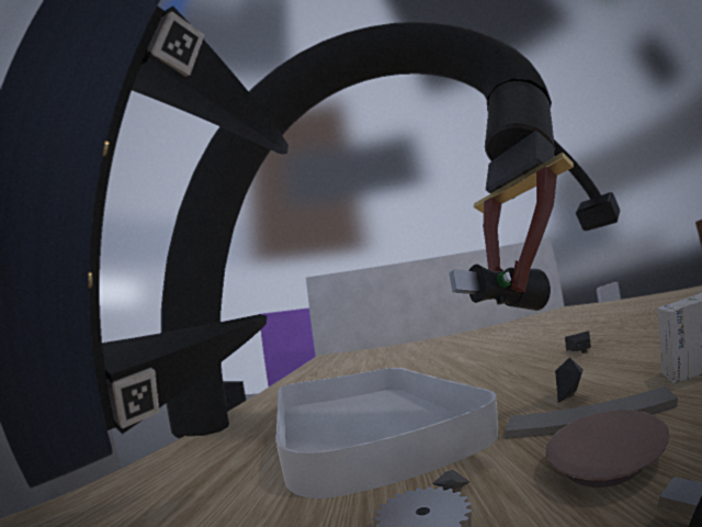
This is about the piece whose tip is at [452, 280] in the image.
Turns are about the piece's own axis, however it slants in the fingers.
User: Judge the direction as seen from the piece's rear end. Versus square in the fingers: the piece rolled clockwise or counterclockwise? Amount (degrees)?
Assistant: clockwise, 18°
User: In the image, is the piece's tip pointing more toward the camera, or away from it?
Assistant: toward
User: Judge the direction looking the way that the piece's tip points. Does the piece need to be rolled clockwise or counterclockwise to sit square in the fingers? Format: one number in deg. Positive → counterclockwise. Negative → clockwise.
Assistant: 18
